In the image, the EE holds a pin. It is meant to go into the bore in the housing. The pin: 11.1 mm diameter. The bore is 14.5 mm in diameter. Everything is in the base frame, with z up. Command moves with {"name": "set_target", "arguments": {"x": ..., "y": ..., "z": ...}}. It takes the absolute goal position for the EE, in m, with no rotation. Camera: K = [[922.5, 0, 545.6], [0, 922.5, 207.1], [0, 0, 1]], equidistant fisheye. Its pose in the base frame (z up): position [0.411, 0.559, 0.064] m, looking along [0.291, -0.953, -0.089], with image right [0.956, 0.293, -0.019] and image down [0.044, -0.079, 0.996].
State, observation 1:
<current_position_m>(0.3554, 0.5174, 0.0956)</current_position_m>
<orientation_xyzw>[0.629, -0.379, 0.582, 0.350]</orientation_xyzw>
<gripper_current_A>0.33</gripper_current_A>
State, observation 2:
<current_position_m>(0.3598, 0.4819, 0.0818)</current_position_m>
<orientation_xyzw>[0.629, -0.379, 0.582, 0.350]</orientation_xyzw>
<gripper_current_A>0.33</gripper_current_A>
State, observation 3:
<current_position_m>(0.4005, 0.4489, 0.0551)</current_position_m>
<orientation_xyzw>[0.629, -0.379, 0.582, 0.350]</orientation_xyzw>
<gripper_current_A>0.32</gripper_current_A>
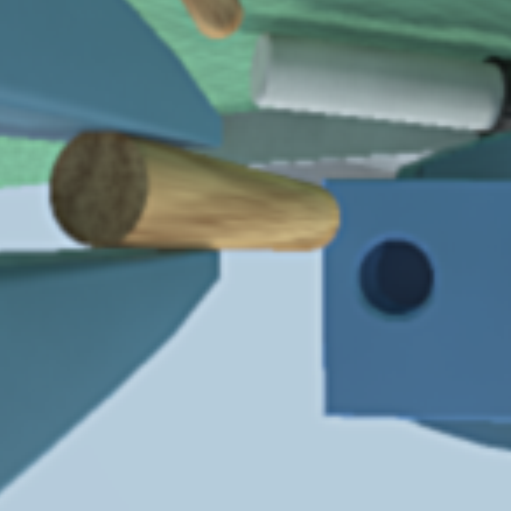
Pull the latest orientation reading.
[0.629, -0.379, 0.582, 0.350]
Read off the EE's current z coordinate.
0.0551
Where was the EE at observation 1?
(0.3554, 0.5174, 0.0956)
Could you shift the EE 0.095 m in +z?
{"name": "set_target", "arguments": {"x": 0.4005, "y": 0.4489, "z": 0.1501}}
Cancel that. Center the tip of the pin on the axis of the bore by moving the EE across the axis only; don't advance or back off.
{"name": "set_target", "arguments": {"x": 0.4114, "y": 0.4513, "z": 0.0658}}
